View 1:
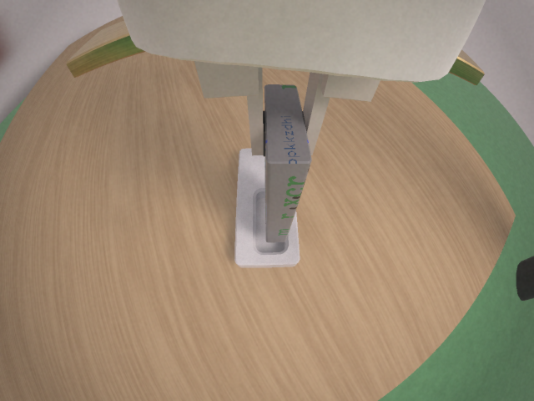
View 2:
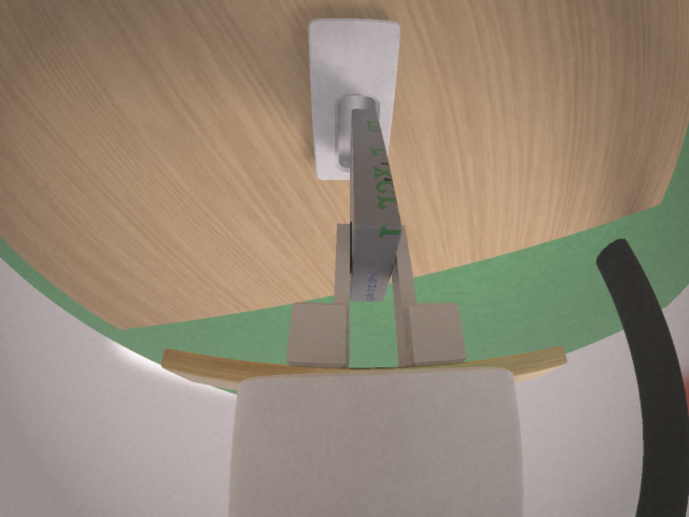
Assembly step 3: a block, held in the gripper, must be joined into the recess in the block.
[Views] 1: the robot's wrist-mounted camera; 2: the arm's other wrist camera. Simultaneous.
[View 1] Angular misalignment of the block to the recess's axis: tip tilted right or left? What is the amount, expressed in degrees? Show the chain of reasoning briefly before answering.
Tip at (274, 214)
50 mm back along its center line: (278, 174)
If it were straight, that would be at (278, 175)
The difference has a component of 0.0 px left
At about 2.04 px/mm, that's 0.0 / 2.04 = 0.0 mm
Its tail end leans asin(0.0 / 50) = 0° that way
Final answer: 0°

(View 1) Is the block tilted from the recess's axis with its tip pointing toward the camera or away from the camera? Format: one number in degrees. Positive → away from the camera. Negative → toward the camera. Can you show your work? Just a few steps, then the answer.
If it were straight, the block would be seen about 22° from end-on
It's seen about 23° from end-on
Its tail end leans 23 - 22 = 1° away from the camera, so its tip points toward the camera
Final answer: -1
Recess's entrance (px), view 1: (270, 219)
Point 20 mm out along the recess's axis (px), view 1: (270, 208)
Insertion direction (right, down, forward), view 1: [0.00, 0.46, 0.89]
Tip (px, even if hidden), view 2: (362, 142)
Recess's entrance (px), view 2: (356, 135)
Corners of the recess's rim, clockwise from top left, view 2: (338, 96), (377, 98), (371, 170), (338, 169)
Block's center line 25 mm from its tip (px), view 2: (364, 165)
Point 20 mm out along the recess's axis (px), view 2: (357, 152)
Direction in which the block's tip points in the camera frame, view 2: [0.02, -0.77, 0.64]
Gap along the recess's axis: 9.1 mm
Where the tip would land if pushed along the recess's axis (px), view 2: (361, 135)
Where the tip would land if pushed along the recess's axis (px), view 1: (274, 218)

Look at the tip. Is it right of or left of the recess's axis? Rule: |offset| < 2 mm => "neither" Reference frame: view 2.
Right
